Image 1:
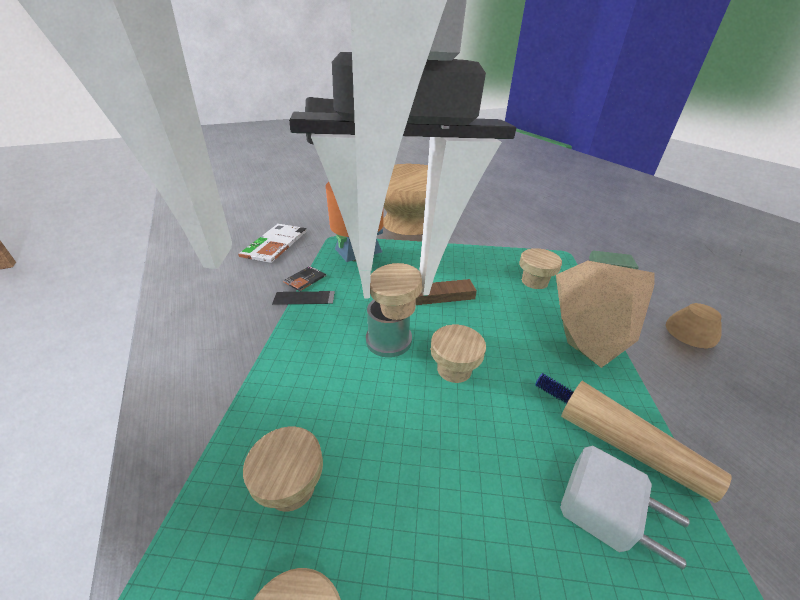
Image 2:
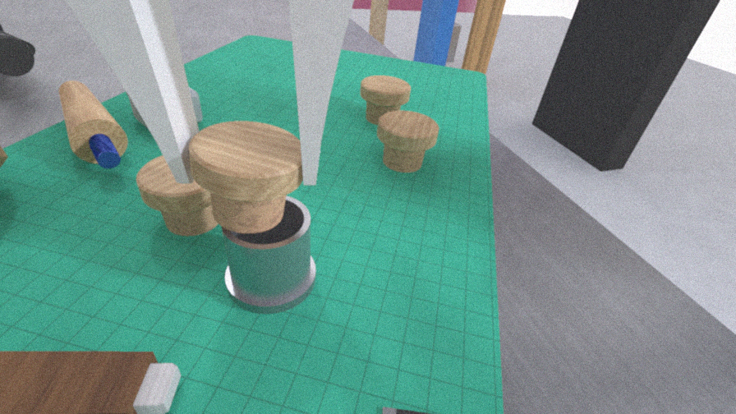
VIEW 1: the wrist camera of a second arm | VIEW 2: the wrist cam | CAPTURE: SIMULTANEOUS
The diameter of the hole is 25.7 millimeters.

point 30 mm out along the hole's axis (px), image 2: (260, 141)
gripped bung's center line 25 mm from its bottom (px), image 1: (394, 278)
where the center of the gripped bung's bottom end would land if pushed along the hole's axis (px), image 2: (249, 214)
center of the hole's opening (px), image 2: (266, 219)
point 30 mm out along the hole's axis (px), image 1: (388, 272)
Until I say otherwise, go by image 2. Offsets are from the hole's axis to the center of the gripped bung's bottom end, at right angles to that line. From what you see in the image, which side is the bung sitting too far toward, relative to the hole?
The left
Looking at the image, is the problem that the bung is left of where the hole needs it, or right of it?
It's left of it.
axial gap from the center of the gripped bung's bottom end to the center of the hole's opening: 1.5 mm
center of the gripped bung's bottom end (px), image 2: (248, 211)
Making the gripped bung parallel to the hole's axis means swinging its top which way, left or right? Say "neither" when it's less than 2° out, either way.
left
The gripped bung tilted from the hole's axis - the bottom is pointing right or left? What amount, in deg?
left, 6°
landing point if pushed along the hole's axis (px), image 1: (398, 309)
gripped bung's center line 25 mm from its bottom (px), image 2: (250, 147)
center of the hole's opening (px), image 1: (388, 308)
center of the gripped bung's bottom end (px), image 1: (398, 308)
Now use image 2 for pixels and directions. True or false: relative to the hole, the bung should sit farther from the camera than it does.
False
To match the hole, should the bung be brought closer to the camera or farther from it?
Closer
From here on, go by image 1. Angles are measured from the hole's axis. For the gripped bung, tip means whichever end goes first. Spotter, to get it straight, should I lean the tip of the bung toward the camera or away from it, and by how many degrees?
Toward the camera, 2°
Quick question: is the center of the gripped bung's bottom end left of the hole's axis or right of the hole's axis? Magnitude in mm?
right, 6.6 mm
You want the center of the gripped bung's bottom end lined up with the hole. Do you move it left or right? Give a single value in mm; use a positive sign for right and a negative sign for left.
-6.6
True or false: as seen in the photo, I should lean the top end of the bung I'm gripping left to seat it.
False
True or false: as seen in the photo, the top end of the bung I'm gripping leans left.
True
